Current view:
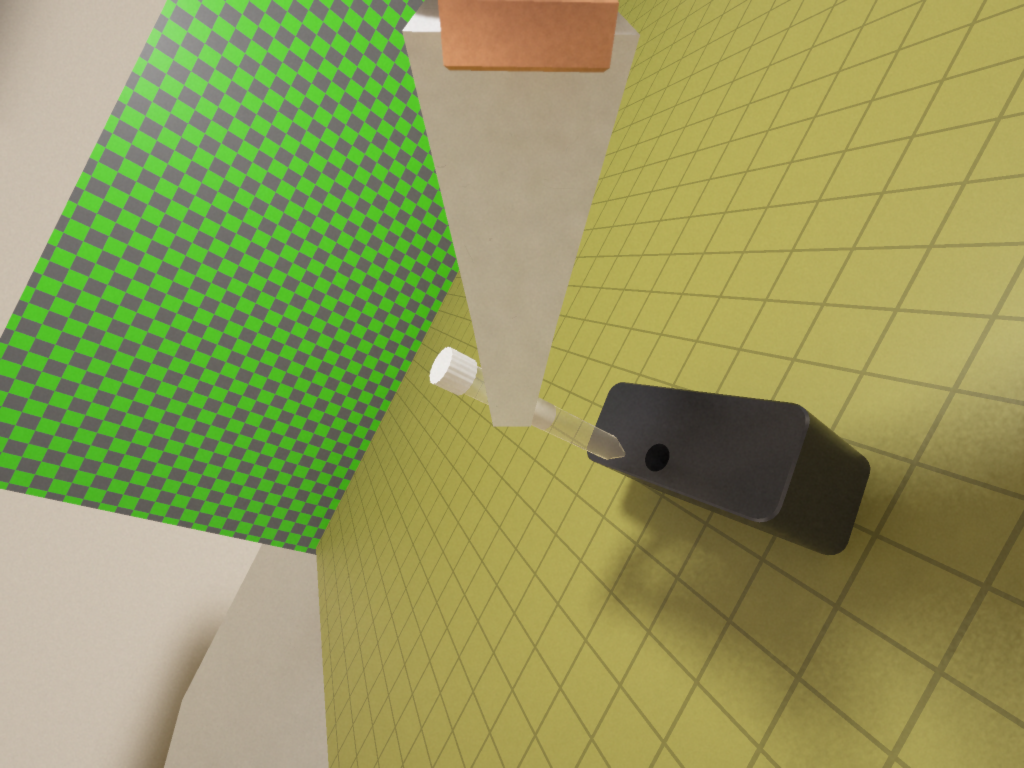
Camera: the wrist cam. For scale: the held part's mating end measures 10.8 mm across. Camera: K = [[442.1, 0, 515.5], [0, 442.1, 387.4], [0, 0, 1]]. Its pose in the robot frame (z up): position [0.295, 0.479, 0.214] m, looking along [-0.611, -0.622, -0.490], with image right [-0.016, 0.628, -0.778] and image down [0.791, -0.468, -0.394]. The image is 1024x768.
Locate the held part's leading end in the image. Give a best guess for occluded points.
(623, 454)

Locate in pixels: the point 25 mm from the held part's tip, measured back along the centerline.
(585, 436)

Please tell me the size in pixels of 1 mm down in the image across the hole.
2.2

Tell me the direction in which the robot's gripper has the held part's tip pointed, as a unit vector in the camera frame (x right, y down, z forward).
[0.76, 0.39, 0.53]

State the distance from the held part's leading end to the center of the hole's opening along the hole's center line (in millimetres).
11

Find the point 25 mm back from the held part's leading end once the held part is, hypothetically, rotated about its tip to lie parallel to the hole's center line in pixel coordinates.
(584, 435)

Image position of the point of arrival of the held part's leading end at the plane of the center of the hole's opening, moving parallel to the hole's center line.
(639, 462)

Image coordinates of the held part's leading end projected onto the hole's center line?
(640, 449)

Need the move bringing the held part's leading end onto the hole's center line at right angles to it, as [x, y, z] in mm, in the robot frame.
[1.6, 9.7, 0.0]

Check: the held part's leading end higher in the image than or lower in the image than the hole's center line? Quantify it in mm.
6 mm lower

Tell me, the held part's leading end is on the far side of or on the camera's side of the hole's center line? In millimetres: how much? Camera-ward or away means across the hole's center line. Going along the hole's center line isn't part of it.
8 mm to the far side

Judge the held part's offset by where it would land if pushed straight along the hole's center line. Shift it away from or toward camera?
Toward

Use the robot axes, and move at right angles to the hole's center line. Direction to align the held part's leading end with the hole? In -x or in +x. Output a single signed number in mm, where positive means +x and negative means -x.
2

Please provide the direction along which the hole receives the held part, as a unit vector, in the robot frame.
[0.00, 0.00, -1.00]

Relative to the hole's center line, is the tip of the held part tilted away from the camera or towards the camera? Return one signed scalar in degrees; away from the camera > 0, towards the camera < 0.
3

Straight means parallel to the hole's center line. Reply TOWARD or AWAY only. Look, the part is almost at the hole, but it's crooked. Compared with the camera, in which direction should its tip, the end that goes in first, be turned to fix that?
TOWARD

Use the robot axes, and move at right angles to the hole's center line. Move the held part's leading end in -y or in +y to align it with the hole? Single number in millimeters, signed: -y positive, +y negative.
-10
